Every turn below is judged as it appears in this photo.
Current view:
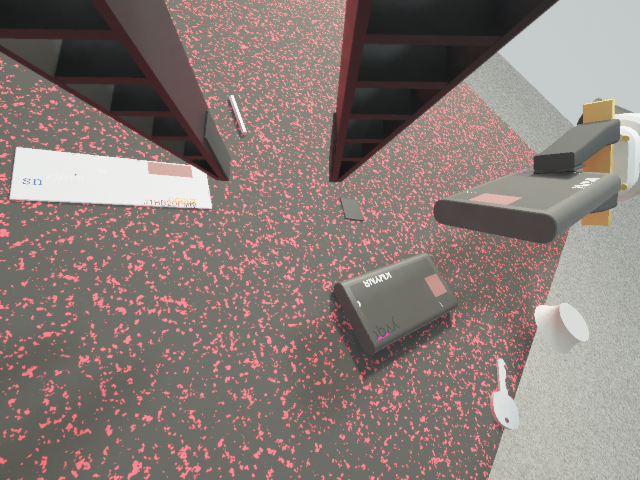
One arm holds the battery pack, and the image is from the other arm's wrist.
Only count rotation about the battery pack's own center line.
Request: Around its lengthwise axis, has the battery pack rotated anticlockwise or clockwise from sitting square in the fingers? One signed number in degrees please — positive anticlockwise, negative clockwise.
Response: -8
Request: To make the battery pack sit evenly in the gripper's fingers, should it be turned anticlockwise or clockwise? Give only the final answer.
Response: Anticlockwise
